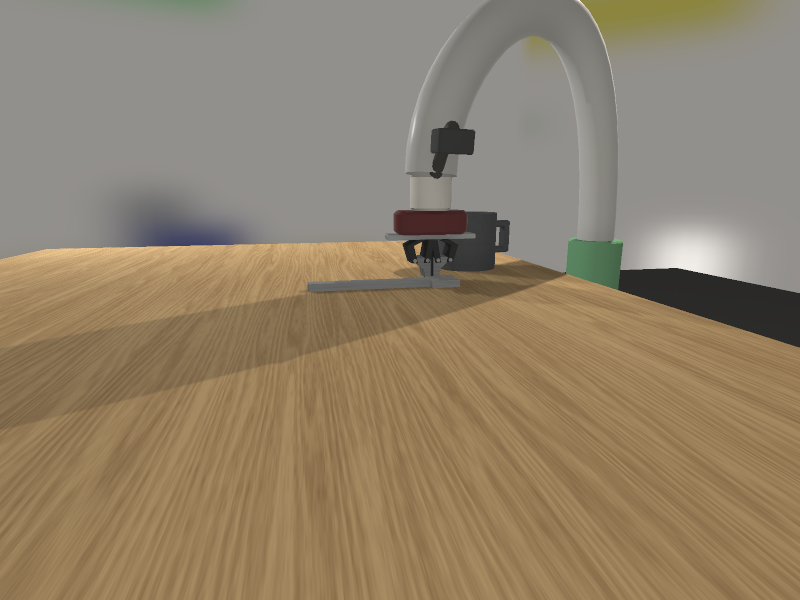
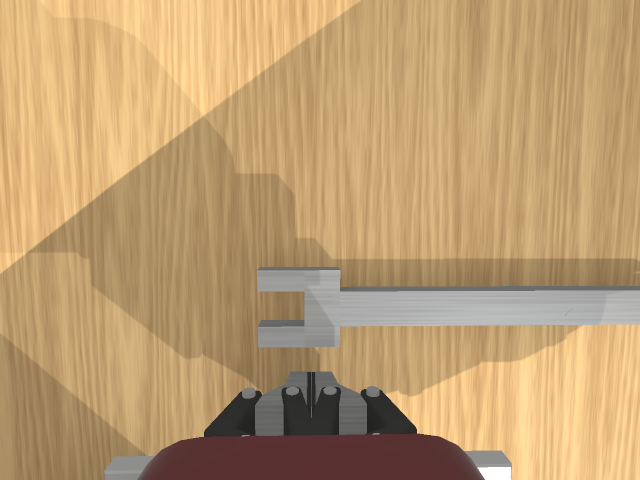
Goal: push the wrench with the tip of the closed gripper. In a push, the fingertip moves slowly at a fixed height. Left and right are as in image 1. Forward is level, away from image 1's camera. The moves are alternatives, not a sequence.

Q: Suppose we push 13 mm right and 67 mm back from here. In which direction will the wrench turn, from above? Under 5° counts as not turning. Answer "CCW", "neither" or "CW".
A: CW

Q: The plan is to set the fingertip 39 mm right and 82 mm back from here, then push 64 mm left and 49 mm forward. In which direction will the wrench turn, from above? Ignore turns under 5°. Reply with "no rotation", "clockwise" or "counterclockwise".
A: counterclockwise

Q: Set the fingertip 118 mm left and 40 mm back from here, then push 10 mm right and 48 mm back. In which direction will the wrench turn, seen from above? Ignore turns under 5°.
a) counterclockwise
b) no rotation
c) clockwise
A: a

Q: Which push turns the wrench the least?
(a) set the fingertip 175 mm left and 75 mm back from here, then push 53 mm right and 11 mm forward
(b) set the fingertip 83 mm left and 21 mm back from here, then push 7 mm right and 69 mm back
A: (a)

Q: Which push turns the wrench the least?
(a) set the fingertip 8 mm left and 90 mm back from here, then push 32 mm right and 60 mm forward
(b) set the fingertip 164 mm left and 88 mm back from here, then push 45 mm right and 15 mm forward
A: (b)

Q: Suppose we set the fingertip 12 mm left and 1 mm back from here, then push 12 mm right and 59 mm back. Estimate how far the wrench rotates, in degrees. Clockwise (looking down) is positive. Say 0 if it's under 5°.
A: 28

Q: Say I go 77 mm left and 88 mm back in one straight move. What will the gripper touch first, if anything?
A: The wrench

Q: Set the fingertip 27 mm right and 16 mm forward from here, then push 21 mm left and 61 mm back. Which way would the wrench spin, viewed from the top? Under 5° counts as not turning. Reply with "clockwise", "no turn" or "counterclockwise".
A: clockwise

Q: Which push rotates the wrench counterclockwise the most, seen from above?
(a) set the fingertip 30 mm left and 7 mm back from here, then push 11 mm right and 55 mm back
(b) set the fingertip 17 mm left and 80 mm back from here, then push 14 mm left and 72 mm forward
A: (b)
